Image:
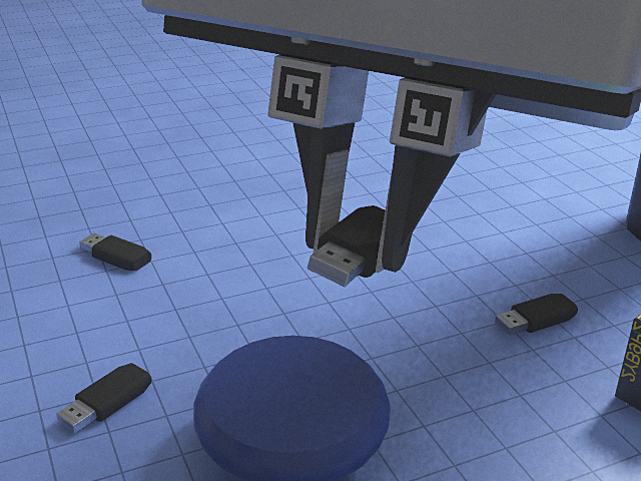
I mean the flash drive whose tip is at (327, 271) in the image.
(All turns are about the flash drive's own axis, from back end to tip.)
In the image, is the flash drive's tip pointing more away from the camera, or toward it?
toward
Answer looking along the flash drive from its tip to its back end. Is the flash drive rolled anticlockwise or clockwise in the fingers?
clockwise
